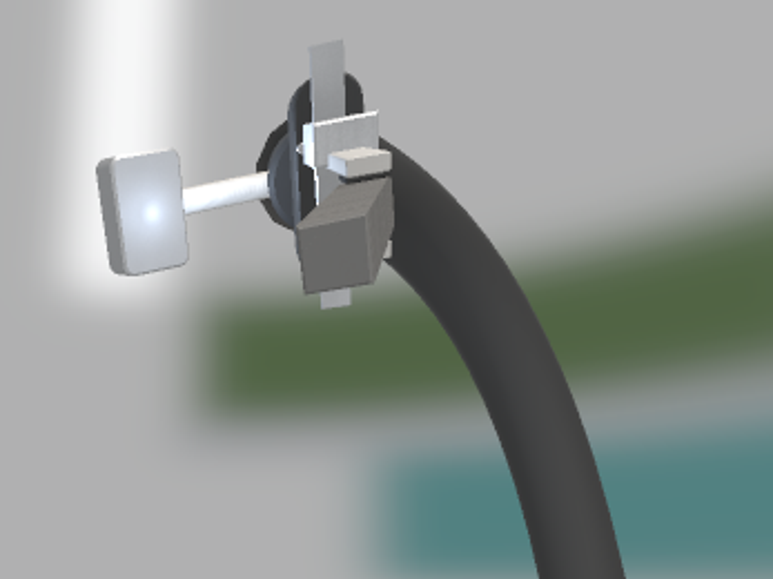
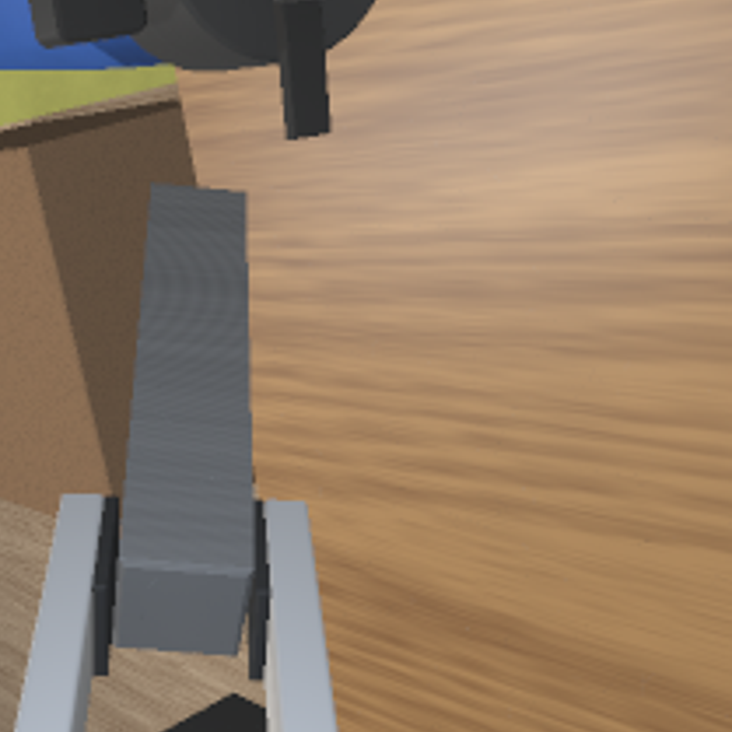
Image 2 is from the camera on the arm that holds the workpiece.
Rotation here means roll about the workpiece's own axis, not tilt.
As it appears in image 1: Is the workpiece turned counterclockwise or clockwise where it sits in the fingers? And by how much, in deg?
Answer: counterclockwise, 4°
